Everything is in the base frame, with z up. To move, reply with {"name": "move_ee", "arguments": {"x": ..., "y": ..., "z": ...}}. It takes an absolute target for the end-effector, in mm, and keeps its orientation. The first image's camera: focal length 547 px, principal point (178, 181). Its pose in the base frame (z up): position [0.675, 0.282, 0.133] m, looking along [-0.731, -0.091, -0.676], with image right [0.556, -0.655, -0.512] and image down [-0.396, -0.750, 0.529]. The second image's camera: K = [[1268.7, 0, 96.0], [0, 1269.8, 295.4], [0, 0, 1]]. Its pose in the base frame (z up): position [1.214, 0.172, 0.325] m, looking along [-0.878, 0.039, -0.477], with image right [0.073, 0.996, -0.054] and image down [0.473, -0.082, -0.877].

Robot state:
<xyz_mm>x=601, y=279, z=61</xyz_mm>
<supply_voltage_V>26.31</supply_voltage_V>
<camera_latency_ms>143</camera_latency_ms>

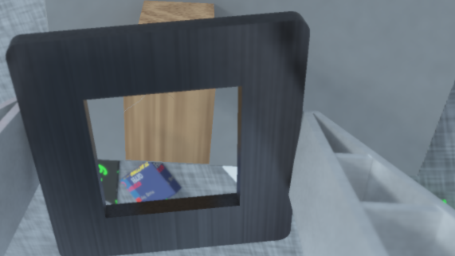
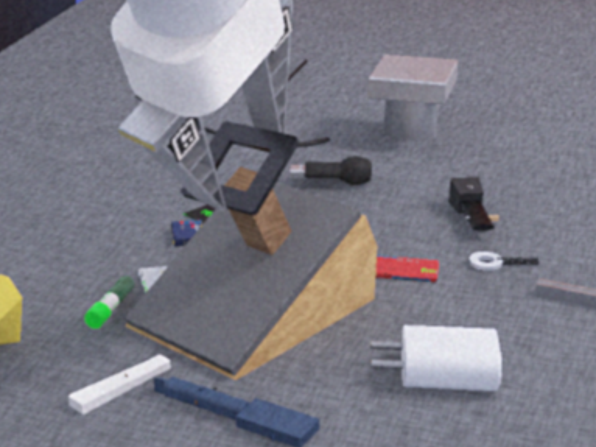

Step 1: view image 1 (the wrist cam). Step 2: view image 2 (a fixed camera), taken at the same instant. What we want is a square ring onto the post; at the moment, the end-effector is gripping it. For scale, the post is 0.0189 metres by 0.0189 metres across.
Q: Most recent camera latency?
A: 143 ms
